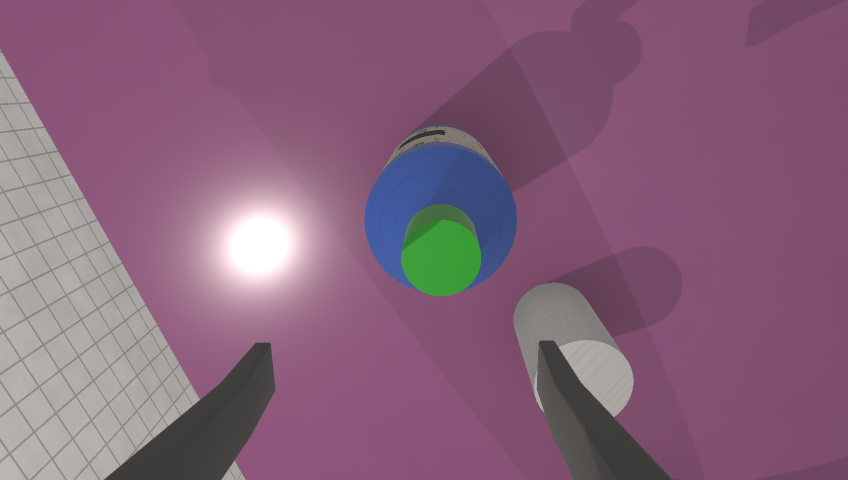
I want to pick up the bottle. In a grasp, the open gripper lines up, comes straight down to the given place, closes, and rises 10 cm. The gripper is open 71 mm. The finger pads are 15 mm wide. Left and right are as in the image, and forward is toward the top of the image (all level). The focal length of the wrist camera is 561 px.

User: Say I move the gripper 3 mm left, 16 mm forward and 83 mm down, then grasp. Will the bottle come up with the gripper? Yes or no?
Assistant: Yes

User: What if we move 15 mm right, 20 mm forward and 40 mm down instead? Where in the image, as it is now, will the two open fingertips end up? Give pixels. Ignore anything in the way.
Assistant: (349, 252) and (566, 250)

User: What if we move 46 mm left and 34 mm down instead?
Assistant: (163, 314) and (377, 313)
